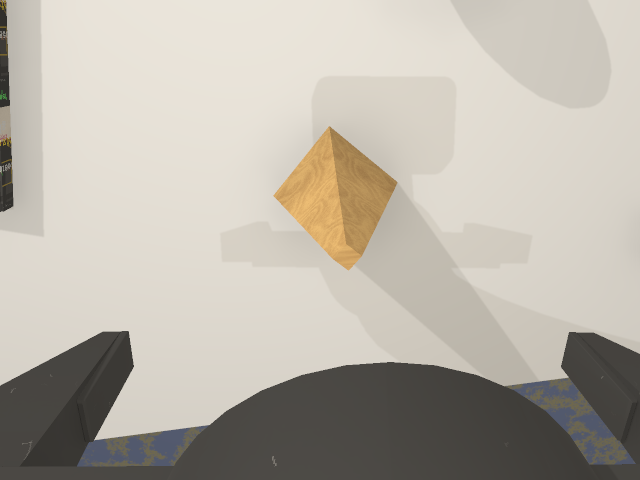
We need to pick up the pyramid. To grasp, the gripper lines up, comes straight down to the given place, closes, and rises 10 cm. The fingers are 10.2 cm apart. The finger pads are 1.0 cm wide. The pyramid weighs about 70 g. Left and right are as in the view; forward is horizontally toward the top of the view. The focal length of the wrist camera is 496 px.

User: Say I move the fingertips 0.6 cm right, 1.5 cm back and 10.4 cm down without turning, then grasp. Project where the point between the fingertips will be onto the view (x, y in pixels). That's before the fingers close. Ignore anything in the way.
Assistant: (345, 243)

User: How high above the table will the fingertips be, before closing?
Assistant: 8.7 cm

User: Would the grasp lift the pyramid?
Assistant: Yes.

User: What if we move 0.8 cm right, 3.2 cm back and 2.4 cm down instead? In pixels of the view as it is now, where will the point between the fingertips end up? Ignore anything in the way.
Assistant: (369, 392)

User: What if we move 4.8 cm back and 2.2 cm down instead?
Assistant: (341, 438)
